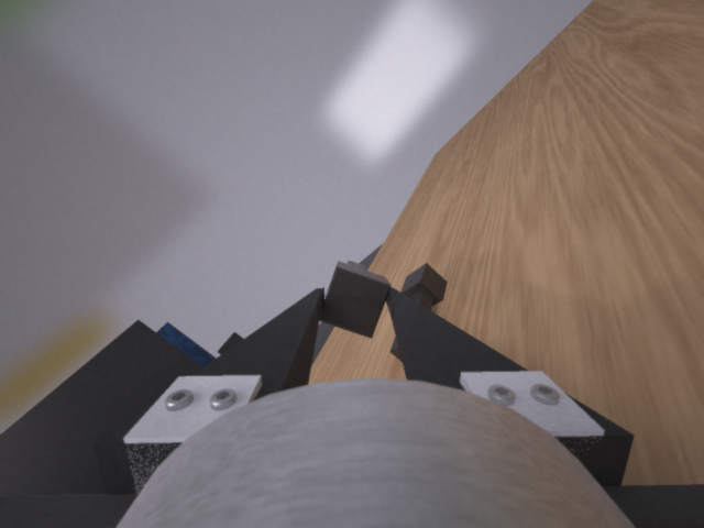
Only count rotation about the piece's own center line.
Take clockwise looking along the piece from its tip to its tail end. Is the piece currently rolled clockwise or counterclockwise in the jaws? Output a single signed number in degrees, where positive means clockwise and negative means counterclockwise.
-20
